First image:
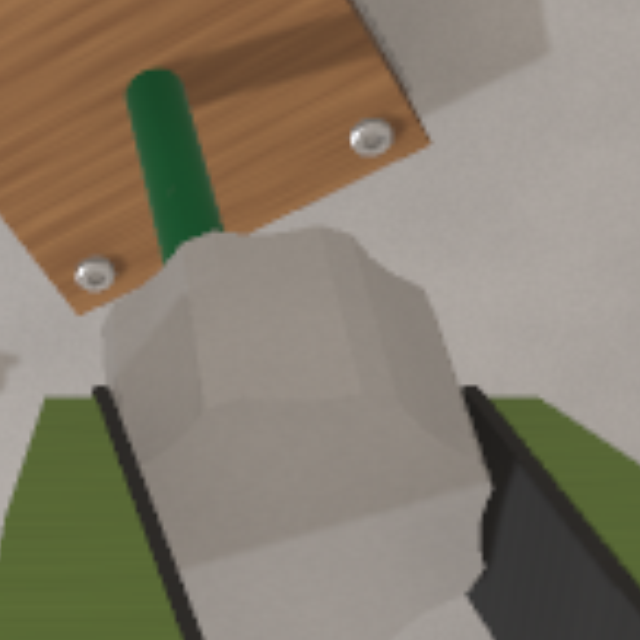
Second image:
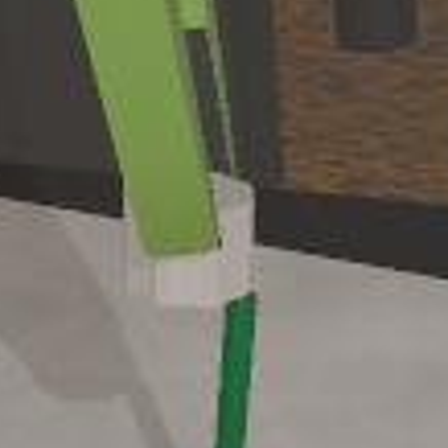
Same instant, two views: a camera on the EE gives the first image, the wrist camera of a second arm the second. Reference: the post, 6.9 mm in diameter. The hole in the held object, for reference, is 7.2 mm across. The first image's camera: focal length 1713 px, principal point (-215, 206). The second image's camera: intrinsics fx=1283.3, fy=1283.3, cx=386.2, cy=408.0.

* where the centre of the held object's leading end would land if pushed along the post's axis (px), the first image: (262, 346)
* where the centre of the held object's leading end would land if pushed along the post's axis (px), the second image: (187, 288)

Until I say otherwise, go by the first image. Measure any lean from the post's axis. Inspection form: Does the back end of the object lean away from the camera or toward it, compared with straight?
The back end leans 3° toward the camera.

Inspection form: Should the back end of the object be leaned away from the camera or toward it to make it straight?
The back end should be leaned 3° away from the camera.
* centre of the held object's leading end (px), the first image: (264, 356)
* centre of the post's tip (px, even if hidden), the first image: (245, 448)
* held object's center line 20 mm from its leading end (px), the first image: (296, 522)
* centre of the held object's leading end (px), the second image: (187, 283)

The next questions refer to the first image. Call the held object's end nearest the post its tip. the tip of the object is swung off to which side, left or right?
right
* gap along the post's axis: 1.2 mm
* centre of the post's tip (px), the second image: (241, 294)
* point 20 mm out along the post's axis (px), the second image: (248, 206)
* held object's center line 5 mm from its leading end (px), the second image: (187, 261)
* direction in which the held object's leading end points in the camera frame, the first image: [0.11, -0.56, 0.82]

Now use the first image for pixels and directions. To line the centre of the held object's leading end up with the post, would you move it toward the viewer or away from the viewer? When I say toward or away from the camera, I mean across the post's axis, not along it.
away

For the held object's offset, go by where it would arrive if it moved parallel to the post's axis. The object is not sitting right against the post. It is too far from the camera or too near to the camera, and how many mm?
Too near to the camera, by 11.4 mm.

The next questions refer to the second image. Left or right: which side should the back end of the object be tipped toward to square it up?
Right

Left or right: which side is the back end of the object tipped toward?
Left
